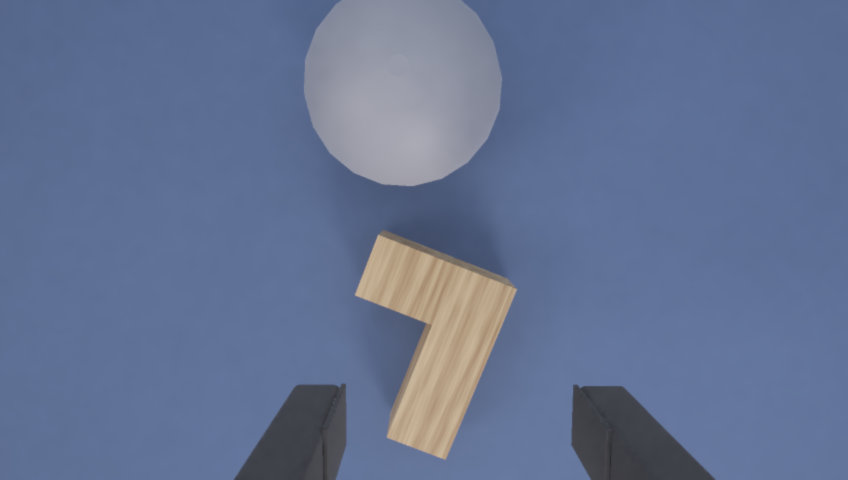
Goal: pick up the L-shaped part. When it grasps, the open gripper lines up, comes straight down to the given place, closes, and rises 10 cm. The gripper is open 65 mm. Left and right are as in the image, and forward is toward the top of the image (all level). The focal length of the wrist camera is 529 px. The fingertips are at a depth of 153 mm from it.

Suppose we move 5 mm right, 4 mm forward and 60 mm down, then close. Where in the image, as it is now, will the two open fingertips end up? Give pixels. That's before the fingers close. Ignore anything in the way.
(380, 340) and (542, 341)

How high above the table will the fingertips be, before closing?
28 mm

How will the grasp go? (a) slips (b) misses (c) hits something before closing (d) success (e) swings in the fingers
b

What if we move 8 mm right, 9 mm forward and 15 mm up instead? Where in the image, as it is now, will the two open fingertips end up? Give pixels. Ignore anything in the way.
(369, 402) and (620, 403)

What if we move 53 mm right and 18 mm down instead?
(518, 390) and (720, 391)

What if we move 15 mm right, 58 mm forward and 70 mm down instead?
(405, 205) and (564, 206)
